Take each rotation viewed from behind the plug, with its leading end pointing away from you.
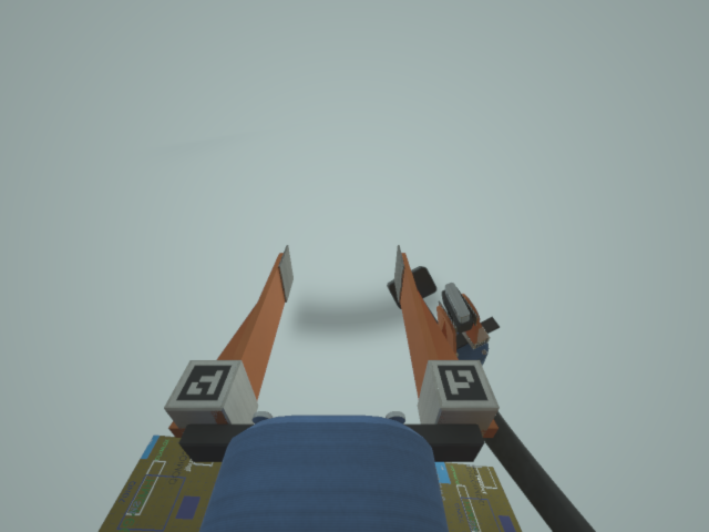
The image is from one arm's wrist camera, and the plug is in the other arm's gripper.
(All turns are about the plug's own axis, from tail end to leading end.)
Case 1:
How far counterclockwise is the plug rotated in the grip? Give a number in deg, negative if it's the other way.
8
